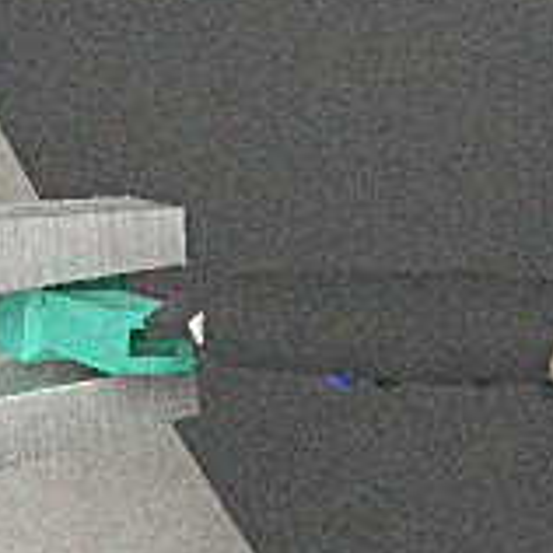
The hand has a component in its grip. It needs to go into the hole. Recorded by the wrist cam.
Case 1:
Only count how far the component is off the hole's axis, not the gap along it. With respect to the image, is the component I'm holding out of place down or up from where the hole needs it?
up
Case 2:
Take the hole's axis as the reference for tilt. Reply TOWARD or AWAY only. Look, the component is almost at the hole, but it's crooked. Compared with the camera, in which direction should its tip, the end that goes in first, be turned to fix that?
TOWARD
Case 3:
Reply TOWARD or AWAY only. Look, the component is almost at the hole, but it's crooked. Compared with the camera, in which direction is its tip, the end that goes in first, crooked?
AWAY
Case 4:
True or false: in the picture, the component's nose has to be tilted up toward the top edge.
True
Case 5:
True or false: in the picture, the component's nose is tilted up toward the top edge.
False
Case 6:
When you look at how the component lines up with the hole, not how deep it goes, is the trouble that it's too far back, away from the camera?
No
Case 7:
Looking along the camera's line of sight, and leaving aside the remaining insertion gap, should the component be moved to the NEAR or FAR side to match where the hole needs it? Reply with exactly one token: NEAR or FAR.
FAR
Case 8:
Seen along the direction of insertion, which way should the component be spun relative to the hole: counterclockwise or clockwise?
It should be spun clockwise.
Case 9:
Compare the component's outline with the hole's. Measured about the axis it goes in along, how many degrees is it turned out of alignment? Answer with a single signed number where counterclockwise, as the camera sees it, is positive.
+30.2 degrees
